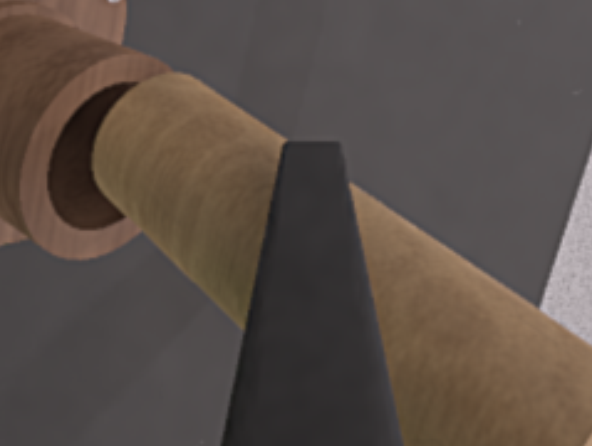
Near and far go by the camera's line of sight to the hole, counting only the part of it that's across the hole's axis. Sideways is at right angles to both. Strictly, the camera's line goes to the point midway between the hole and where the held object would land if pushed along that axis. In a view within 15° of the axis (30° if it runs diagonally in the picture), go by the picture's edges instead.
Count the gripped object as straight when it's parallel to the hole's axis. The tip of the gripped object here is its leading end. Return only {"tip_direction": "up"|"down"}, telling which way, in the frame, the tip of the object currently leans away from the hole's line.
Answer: {"tip_direction": "up"}
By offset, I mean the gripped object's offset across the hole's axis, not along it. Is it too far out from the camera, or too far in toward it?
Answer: Too far out from the camera, 5.5 mm.
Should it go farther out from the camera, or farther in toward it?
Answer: Farther in toward the camera, 5.5 mm.
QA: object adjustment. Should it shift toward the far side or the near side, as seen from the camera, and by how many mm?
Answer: Near side, 5.5 mm
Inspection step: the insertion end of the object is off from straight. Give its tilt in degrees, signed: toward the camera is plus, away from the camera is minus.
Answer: -3°
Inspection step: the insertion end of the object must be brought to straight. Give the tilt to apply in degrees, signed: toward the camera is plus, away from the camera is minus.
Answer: 3°
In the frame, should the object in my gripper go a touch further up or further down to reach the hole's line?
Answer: down
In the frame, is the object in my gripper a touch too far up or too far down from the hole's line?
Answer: up
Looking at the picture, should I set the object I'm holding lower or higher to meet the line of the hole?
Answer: lower
